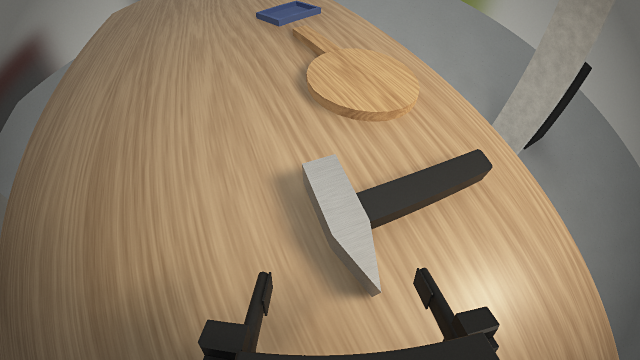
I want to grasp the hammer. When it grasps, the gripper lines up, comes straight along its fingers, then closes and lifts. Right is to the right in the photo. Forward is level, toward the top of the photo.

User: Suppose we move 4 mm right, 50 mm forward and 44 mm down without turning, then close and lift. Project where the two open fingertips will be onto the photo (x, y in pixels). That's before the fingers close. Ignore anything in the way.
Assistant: (291, 220) and (388, 220)

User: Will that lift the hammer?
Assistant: Yes.

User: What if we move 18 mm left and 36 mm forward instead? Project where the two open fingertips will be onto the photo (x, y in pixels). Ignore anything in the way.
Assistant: (245, 211) and (375, 211)

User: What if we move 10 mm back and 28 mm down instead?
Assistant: (279, 305) and (399, 301)
